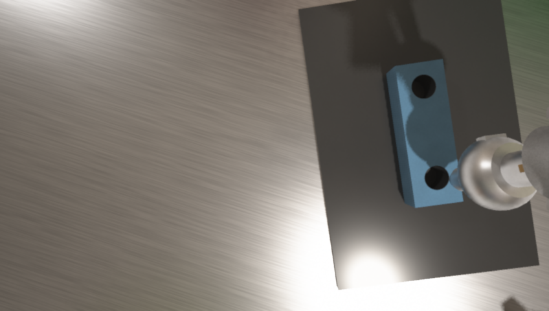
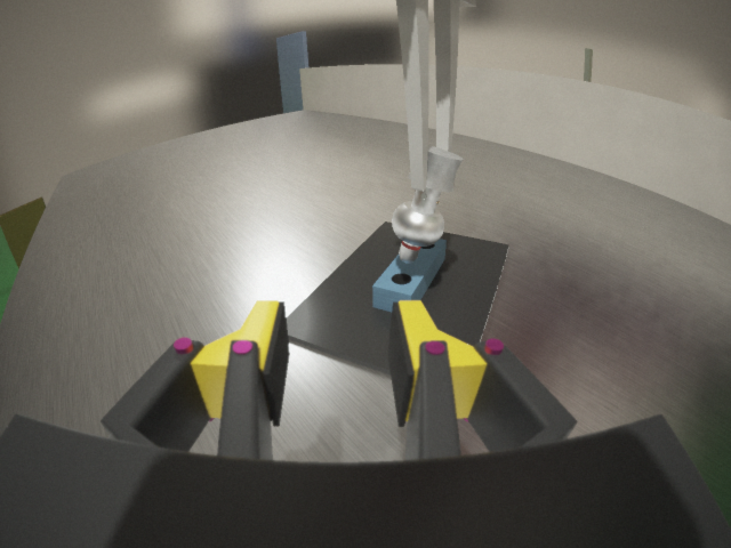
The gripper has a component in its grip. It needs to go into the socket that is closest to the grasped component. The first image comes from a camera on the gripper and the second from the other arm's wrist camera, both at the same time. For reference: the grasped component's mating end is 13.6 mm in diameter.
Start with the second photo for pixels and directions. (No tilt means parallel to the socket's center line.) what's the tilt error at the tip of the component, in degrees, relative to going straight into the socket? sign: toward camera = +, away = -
+4°
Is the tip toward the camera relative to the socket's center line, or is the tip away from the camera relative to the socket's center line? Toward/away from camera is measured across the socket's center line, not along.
toward
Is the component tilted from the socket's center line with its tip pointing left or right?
left
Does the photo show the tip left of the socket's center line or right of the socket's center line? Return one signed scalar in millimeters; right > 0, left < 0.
+3.2
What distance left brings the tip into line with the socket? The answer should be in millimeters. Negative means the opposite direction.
+3.2
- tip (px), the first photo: [456, 180]
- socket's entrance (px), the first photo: [436, 177]
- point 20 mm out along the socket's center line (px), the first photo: [452, 180]
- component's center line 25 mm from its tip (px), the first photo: [490, 174]
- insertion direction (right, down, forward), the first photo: [0.04, 0.00, 1.00]
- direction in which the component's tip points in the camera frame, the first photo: [-0.16, 0.19, 0.97]
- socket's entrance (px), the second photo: [401, 278]
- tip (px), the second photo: [406, 260]
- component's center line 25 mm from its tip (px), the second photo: [416, 228]
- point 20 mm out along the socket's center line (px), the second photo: [401, 255]
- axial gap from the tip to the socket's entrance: 17.3 mm
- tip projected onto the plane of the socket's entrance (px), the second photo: [405, 280]
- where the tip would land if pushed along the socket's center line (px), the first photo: [442, 178]
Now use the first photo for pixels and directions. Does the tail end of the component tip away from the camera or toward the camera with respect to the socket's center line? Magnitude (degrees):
10 degrees away
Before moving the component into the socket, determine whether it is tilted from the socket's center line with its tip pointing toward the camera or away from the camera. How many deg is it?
10 degrees toward
